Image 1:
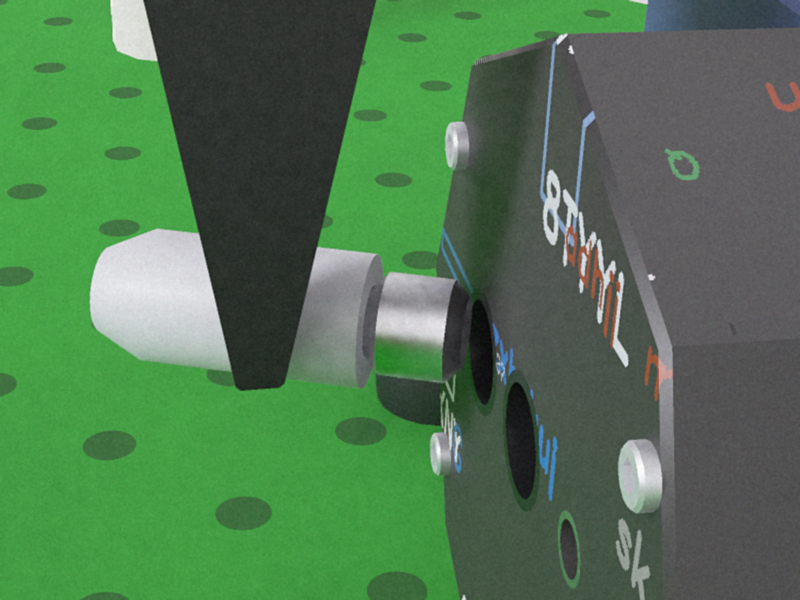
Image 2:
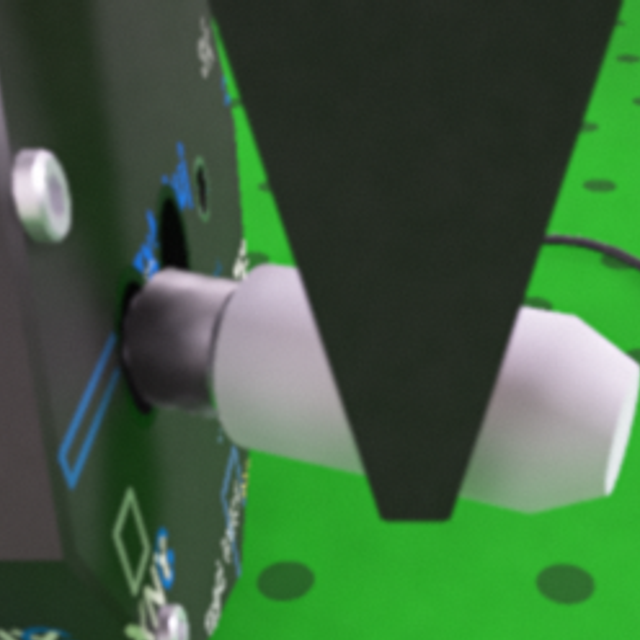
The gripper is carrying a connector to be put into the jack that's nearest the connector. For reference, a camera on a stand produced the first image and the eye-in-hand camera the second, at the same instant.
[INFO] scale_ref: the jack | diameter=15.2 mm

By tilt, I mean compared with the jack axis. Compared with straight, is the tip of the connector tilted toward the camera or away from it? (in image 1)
The tip is tilted 18° toward the camera.
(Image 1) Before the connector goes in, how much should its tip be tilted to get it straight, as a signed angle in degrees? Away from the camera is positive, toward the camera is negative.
+18°
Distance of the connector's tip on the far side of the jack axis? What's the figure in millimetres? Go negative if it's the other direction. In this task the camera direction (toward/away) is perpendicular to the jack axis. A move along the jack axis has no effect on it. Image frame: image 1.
0.0
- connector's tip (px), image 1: (466, 333)
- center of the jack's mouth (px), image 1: (481, 352)
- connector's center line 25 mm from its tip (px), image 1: (295, 312)
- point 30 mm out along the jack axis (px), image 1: (271, 365)
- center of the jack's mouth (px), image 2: (140, 348)
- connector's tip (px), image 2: (150, 336)
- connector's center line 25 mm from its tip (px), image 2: (353, 377)
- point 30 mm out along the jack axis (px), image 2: (398, 346)
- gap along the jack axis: 2.0 mm
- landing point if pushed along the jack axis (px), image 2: (132, 336)
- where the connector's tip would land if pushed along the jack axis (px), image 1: (479, 332)
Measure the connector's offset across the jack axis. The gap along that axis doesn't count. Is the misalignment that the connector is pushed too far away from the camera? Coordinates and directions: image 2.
No
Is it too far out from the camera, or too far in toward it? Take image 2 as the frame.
Too far in toward the camera, 2.4 mm.
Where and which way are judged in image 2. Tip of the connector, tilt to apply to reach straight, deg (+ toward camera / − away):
18°
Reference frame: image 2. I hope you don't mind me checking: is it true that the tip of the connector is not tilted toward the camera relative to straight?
Yes
